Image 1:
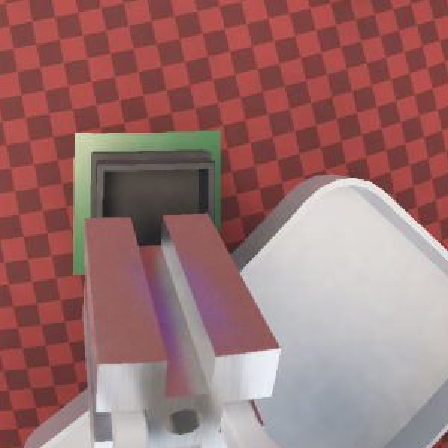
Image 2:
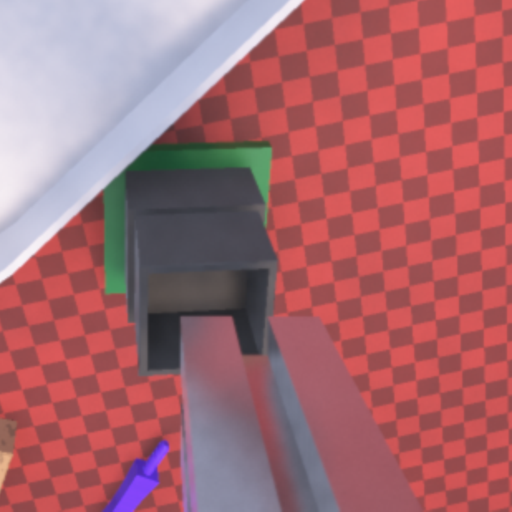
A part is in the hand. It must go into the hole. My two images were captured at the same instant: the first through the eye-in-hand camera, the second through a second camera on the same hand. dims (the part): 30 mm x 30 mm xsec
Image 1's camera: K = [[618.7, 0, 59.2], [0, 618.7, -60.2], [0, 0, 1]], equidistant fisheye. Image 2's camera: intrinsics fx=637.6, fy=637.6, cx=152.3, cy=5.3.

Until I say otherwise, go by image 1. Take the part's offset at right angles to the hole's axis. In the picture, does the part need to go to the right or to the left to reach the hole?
It needs to go to the right.
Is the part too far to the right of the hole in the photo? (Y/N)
N
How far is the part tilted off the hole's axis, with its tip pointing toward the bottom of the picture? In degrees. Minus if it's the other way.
-17
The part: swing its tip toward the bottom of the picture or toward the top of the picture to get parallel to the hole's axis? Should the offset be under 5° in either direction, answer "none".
down
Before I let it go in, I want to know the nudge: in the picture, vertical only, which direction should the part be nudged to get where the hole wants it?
Up
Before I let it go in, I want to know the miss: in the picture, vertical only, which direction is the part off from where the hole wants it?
Down
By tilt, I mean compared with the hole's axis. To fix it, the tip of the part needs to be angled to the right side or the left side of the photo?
It needs to be angled to the right side.
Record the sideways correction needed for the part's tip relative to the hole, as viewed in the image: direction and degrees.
Right, 4°
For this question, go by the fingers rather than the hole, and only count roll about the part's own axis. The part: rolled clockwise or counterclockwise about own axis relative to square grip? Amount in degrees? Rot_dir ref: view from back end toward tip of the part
0°
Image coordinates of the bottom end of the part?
[144, 268]
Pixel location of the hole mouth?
[155, 221]
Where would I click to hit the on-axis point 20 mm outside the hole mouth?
[160, 232]
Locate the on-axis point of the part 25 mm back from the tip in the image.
[158, 323]
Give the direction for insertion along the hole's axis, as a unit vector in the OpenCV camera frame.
[0.08, 0.30, 0.95]
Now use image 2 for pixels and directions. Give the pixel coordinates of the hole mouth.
[207, 320]
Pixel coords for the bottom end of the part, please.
[249, 385]
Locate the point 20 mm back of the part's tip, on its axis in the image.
[266, 450]
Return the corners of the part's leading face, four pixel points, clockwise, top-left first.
[180, 316], [319, 316], [319, 455], [180, 455]
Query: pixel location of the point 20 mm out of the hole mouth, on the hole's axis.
[221, 387]
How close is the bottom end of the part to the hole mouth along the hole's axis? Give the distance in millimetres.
27.1 mm
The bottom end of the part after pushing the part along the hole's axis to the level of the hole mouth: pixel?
[225, 294]
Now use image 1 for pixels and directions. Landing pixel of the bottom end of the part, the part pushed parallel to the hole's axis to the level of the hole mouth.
[139, 248]
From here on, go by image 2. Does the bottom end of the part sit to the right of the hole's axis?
yes
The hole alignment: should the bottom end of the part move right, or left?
left
